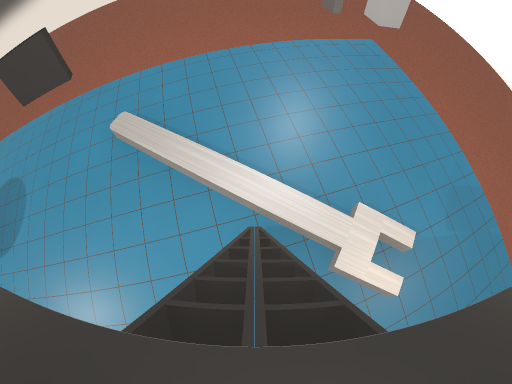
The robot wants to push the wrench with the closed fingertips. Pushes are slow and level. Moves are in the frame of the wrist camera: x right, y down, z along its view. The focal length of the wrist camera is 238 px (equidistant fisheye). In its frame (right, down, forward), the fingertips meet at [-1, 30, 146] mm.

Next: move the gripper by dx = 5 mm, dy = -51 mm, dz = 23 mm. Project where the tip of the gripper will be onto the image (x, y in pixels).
[262, 161]

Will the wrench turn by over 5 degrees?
Yes

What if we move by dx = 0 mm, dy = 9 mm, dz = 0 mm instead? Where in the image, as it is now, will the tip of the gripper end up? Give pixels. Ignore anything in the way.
[254, 253]

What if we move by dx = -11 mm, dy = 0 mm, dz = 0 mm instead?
[237, 239]

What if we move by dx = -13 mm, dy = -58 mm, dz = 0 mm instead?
[233, 146]

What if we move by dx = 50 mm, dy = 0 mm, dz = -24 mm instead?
[345, 246]
